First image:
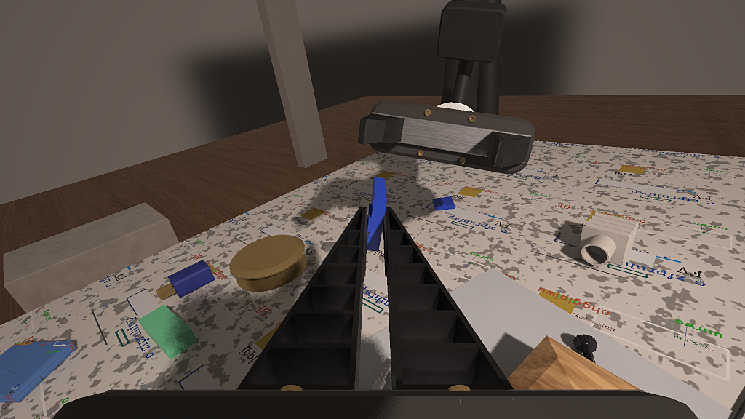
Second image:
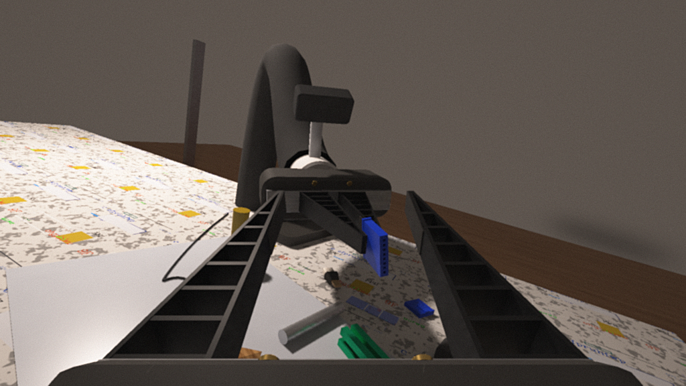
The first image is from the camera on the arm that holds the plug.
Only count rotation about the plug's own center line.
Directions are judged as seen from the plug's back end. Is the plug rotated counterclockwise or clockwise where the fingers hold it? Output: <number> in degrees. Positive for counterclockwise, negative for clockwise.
-8
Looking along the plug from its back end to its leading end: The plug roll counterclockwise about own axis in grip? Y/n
no
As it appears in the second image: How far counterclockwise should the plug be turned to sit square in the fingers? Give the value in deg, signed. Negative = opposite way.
-8
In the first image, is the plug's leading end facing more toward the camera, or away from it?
away
